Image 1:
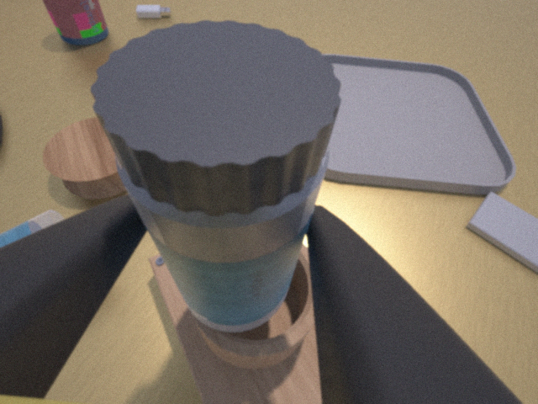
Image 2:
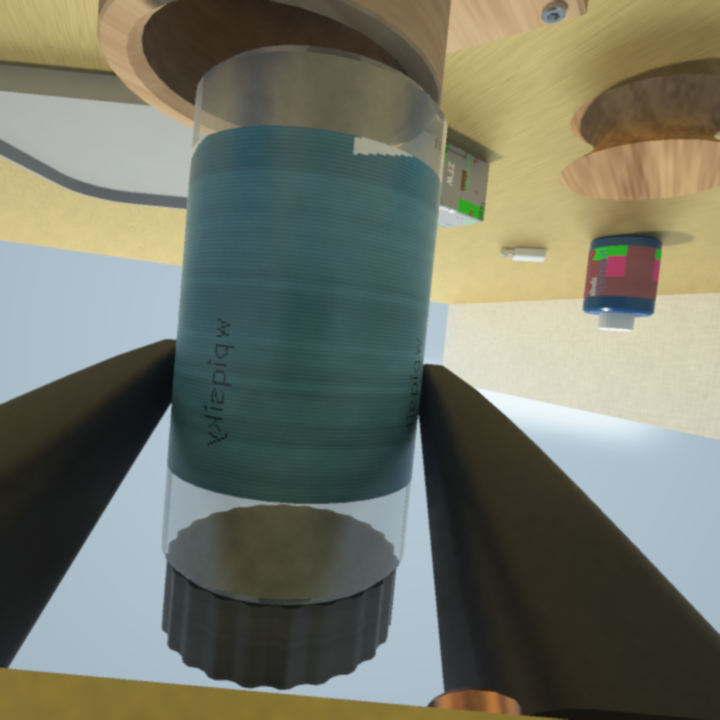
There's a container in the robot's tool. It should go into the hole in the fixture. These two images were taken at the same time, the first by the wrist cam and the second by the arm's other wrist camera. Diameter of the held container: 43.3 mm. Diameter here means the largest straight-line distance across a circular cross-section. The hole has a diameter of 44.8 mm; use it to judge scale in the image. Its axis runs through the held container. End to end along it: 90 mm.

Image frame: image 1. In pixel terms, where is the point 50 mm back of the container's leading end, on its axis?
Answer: (231, 209)

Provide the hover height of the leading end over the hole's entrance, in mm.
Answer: 2.3 mm

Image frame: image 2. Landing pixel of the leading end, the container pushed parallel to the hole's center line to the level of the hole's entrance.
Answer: (326, 101)

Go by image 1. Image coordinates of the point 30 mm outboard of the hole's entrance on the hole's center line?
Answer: (258, 248)

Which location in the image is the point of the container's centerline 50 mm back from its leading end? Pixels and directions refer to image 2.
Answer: (300, 393)

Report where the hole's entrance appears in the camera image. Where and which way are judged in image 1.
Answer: (256, 281)

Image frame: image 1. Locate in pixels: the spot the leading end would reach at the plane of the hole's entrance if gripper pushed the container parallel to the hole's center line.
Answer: (236, 279)

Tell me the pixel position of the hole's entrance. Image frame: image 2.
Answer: (279, 96)

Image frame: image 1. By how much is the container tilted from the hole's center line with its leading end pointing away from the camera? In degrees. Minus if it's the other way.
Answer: 0.0

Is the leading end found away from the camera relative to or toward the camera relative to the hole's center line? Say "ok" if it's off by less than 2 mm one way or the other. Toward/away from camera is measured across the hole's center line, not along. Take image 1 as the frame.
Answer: ok

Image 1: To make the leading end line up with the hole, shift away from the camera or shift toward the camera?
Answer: toward

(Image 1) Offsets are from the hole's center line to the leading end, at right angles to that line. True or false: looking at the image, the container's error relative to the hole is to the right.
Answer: False

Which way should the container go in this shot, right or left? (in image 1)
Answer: It should go right.

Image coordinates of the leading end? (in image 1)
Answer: (236, 277)

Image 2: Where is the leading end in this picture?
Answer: (325, 114)

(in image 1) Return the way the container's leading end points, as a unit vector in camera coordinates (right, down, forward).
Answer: [-0.06, 0.58, 0.81]
